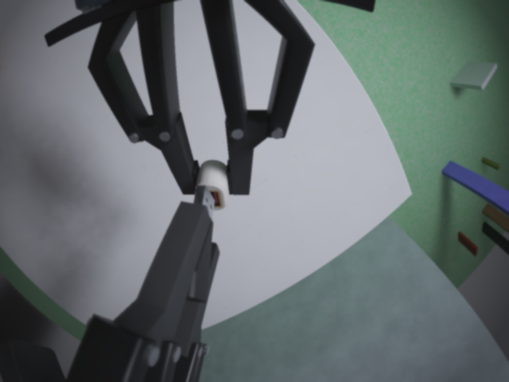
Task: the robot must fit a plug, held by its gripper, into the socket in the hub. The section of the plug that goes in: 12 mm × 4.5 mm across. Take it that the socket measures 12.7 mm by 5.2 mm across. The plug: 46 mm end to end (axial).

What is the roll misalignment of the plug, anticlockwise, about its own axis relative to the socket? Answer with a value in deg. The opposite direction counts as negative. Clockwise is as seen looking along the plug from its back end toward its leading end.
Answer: 11

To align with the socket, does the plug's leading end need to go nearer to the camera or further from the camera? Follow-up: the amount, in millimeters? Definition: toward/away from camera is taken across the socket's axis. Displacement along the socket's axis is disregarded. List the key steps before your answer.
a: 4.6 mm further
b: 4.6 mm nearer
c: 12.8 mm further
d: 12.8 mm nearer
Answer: Leading end at (205, 193), socket at (214, 199)
Gap along the axis ≈ 6.3 mm
Pushed straight in, it lands at (207, 182)
Its miss has a component of 15.8 px nearer to the camera
Scale that way ≈ 1.23 px/mm
Offset = 15.8 / 1.23 = 12.8 mm
So: c

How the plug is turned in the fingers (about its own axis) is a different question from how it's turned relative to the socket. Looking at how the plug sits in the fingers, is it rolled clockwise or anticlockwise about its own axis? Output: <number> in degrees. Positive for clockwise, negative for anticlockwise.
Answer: -11

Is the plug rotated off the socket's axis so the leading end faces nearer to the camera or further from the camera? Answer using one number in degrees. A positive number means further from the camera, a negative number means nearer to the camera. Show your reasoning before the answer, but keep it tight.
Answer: Leading end at (205, 193)
30 mm back along its center line: (197, 258)
If it were straight, that would be at (197, 258)
The difference has a component of 0.1 px further from the camera
At about 0.84 px/mm, that's 0.1 / 0.84 = 0.1 mm
Its back end leans asin(0.1 / 30) = 0° that way
So: 0
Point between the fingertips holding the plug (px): (203, 231)
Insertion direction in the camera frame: [0.00, -0.77, 0.63]
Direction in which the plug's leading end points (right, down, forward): [0.00, -0.78, 0.63]
